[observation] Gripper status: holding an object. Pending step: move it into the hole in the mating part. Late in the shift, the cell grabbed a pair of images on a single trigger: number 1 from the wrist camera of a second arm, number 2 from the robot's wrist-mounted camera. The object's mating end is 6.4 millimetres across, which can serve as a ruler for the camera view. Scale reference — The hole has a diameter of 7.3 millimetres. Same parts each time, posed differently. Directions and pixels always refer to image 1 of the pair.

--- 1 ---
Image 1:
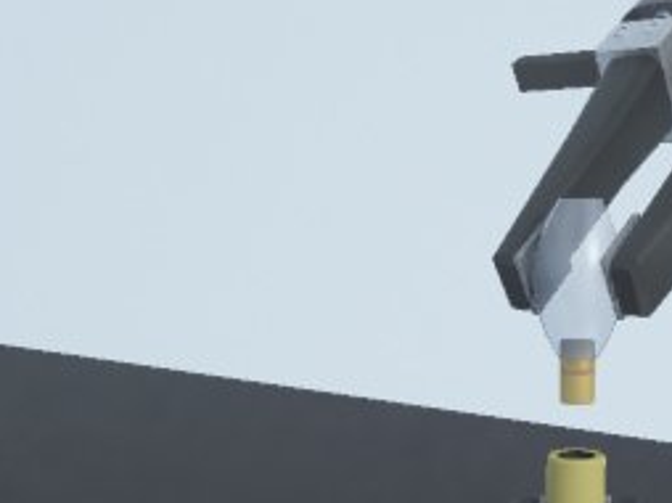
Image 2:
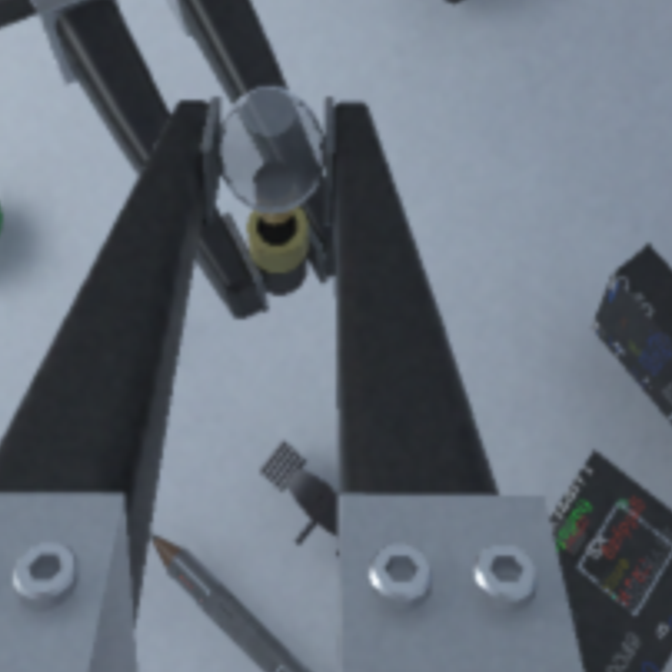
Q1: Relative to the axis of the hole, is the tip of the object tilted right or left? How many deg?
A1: 0 degrees
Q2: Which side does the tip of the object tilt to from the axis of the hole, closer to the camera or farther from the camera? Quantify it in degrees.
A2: 0 degrees
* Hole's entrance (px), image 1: (576, 454)

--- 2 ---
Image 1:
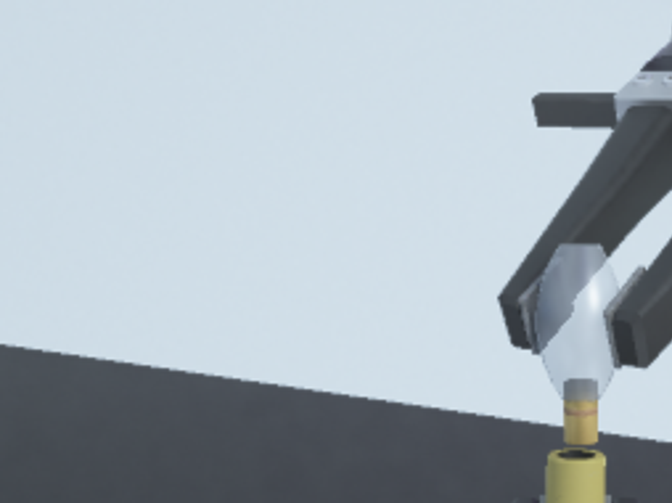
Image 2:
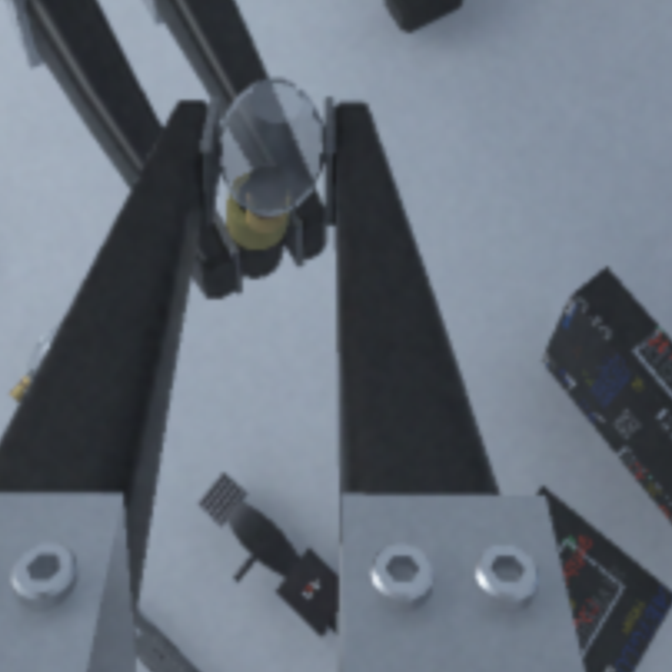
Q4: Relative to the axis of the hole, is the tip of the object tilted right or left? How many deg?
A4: 1 degree right
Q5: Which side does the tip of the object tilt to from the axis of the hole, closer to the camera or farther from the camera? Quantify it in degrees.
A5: 2 degrees farther
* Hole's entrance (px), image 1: (576, 454)

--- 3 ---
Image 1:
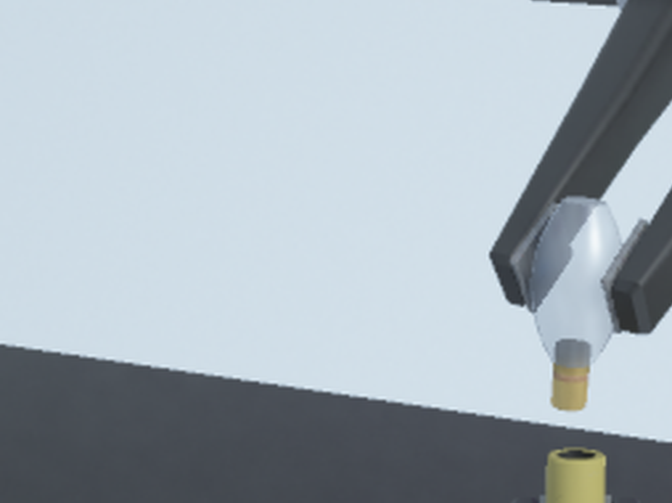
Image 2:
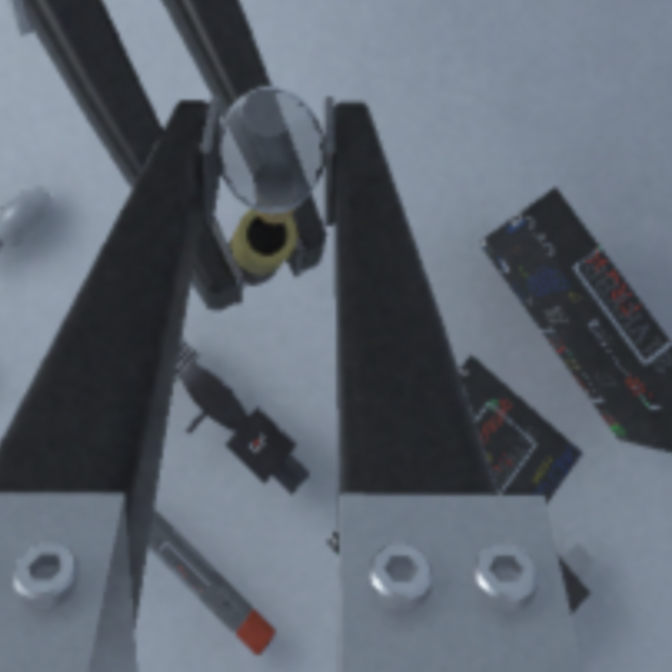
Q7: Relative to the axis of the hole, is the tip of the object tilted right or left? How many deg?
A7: 4 degrees left
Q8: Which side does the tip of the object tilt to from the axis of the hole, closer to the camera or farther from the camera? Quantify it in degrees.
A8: 12 degrees farther
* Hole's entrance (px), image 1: (576, 454)

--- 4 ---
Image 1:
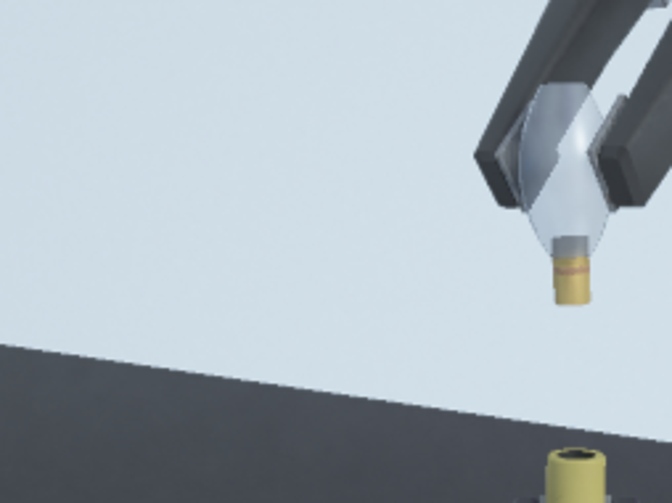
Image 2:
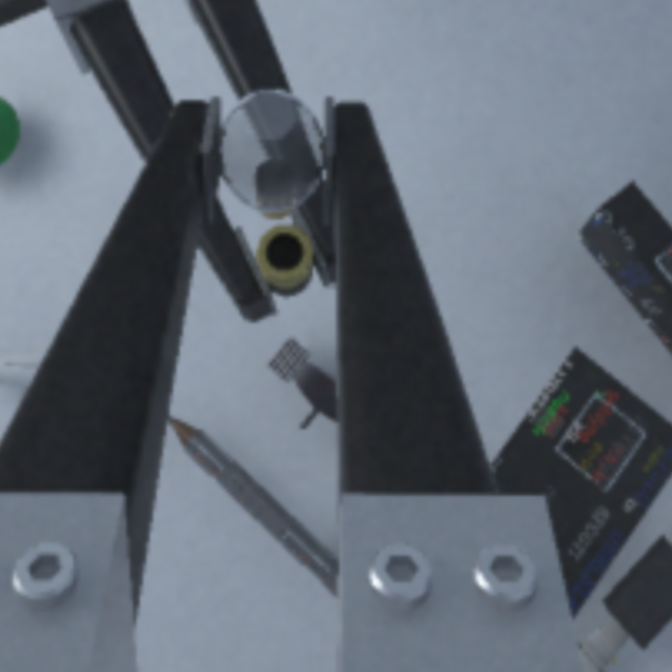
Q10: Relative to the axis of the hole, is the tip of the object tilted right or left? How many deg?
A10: 3 degrees right
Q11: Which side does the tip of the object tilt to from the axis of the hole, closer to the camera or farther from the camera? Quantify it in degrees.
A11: 6 degrees farther
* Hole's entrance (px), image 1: (576, 454)

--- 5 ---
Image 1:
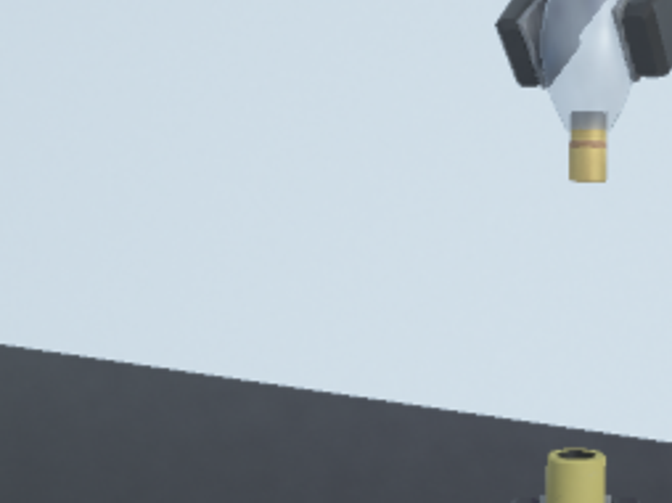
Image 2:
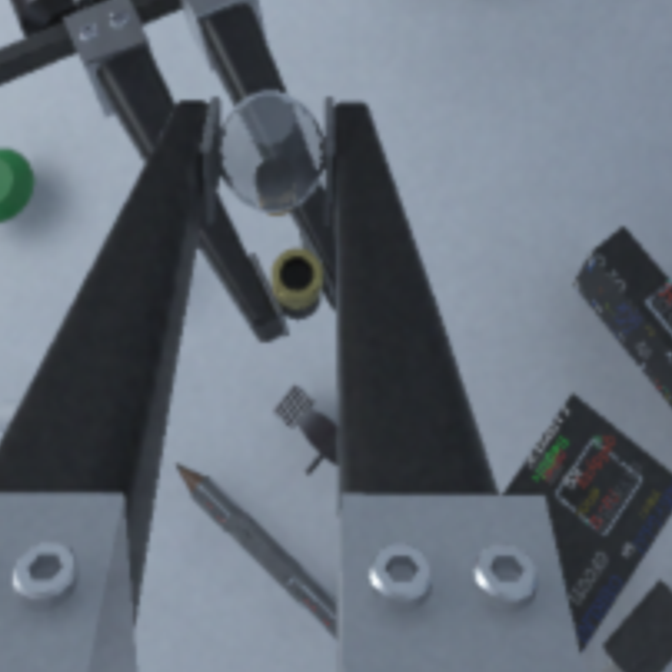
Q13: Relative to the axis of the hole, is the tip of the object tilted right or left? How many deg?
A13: 0 degrees
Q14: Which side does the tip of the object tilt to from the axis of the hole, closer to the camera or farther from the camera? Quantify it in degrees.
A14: 2 degrees farther
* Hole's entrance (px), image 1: (576, 454)

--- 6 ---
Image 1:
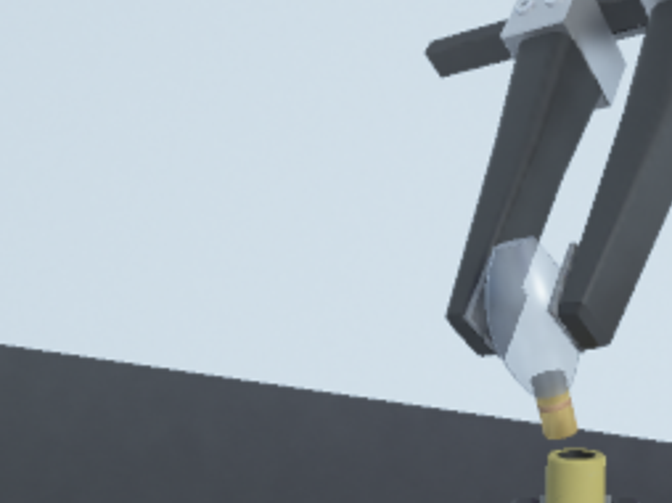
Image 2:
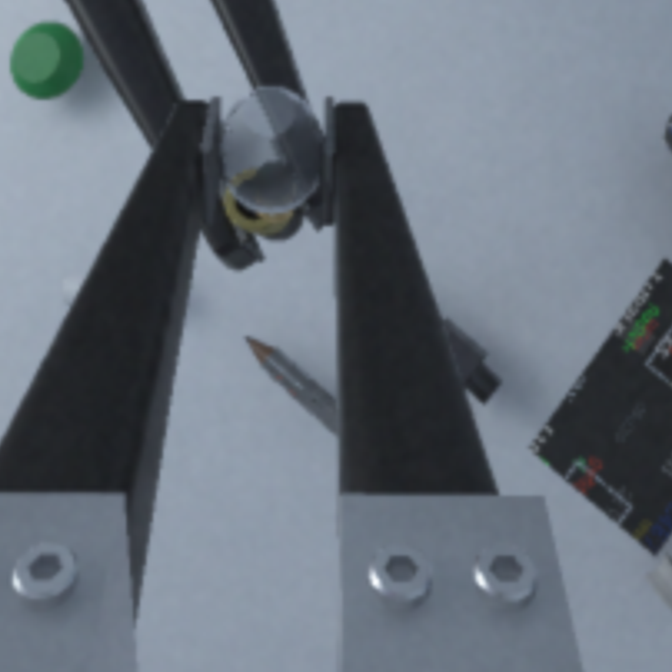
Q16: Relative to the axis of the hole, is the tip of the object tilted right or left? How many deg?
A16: 14 degrees right
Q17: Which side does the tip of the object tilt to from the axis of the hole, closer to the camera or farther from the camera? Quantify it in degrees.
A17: 9 degrees farther
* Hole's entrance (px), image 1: (576, 454)
